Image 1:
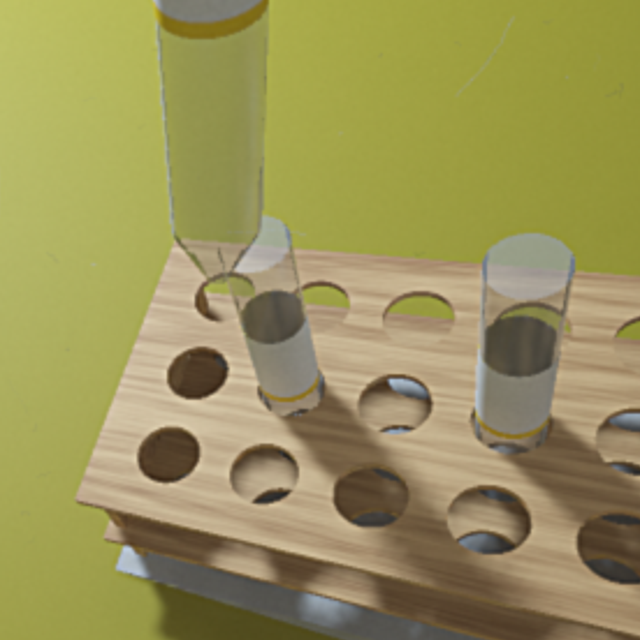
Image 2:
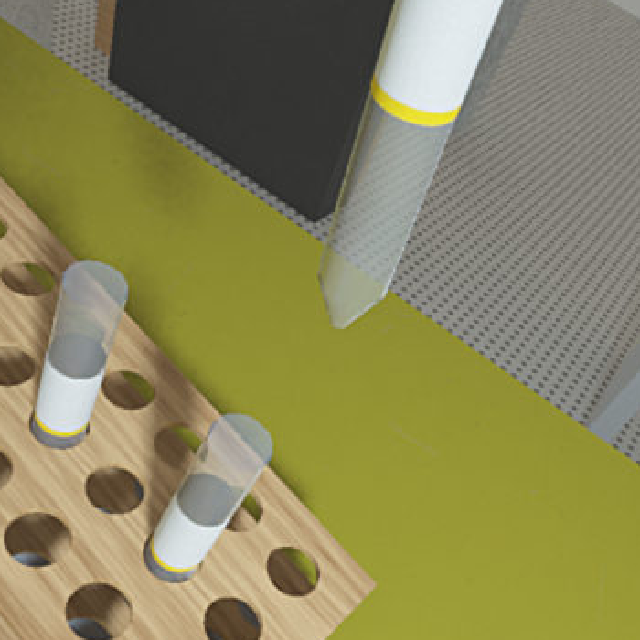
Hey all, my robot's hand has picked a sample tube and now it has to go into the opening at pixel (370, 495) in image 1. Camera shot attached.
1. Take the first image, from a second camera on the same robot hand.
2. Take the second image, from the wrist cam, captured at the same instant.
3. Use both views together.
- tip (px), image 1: (217, 276)
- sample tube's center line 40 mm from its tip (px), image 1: (212, 47)
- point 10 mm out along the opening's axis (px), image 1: (366, 473)
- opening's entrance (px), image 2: (181, 445)
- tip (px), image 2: (338, 322)
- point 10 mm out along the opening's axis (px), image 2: (191, 424)
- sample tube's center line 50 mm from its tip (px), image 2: (425, 67)
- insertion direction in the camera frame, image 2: [-0.40, 0.55, 0.73]
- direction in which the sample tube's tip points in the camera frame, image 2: [-0.22, 0.59, 0.78]
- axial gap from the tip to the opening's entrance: 69.3 mm
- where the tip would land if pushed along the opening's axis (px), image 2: (225, 497)
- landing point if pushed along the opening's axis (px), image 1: (281, 474)
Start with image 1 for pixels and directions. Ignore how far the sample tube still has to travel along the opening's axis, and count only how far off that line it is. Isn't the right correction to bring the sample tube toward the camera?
Yes
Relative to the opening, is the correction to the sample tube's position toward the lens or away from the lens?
Toward the lens
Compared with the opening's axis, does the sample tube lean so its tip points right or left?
left
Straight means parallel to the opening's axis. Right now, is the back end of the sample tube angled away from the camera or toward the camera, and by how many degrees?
Away from the camera, 3 degrees
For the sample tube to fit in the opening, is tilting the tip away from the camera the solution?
Yes
